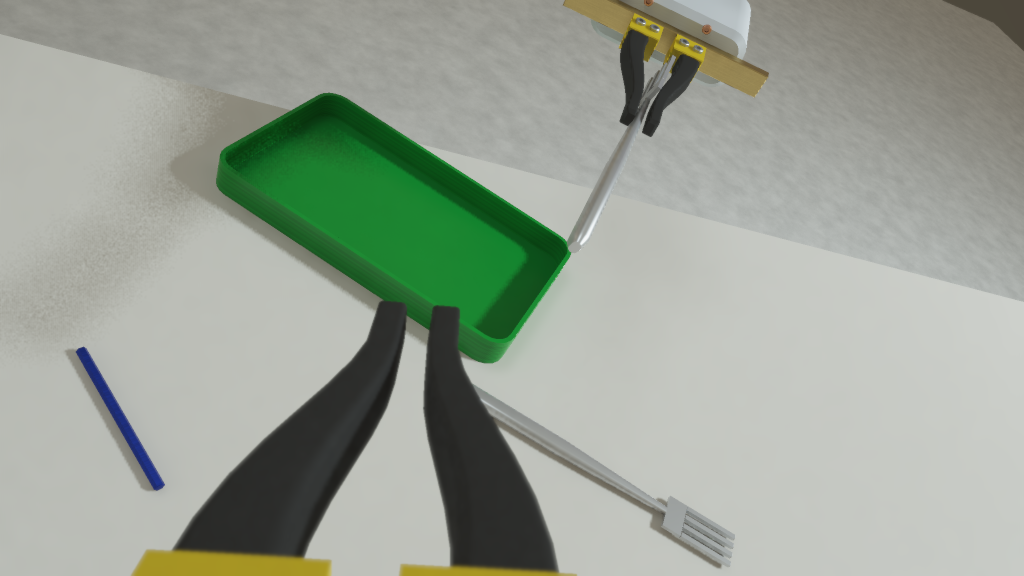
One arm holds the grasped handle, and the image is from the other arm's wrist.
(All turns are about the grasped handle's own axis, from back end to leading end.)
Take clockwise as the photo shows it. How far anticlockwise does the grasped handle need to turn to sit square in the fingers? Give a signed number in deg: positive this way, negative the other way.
15
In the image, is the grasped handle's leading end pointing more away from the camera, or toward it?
toward
